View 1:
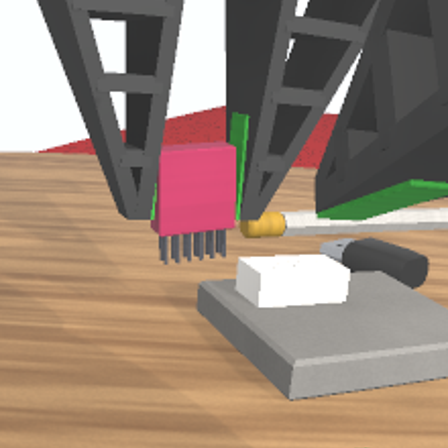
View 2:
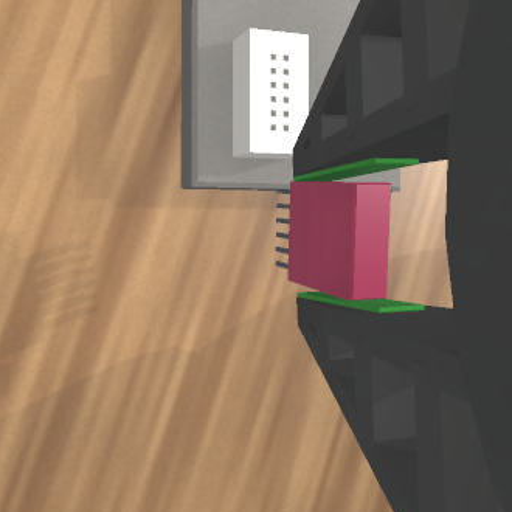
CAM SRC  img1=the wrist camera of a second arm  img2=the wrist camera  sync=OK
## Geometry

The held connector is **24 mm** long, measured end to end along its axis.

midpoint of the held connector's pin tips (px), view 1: (192,258)
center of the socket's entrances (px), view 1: (294,263)
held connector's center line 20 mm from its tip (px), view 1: (192,164)
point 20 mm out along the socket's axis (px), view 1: (304,174)
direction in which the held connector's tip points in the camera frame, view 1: [0.01, 0.91, 0.41]
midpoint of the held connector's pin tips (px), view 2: (284,227)
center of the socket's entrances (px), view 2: (279,92)
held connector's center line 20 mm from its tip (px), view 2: (355,239)
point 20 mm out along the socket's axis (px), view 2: (344,62)
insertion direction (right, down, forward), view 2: [-0.29, 0.01, 0.96]
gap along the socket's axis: 2.1 mm
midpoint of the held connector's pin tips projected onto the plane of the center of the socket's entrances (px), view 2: (278,227)
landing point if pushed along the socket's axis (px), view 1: (192,268)
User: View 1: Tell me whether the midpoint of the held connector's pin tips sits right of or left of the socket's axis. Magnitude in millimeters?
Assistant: left, 21.8 mm
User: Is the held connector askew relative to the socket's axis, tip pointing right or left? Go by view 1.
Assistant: right
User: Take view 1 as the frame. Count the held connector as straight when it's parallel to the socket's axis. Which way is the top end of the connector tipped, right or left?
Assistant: It's tipped left.
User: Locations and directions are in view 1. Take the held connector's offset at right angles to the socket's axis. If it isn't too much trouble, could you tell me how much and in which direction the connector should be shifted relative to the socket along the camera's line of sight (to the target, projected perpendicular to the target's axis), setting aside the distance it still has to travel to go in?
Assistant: 10.6 mm away from the camera
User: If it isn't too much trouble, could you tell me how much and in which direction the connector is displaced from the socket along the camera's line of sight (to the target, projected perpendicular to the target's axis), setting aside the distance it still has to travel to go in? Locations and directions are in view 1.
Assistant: 10.6 mm toward the camera
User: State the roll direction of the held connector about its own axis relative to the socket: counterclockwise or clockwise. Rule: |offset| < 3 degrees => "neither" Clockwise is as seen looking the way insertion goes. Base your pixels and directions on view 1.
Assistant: neither
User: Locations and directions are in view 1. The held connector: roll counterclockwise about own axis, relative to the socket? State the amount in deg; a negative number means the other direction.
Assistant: 1
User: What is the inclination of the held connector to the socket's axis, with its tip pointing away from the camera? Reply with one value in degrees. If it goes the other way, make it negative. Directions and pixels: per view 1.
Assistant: 4
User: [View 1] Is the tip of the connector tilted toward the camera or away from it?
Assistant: away
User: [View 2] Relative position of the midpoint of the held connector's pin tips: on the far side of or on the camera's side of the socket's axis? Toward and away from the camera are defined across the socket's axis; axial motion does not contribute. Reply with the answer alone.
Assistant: camera's side
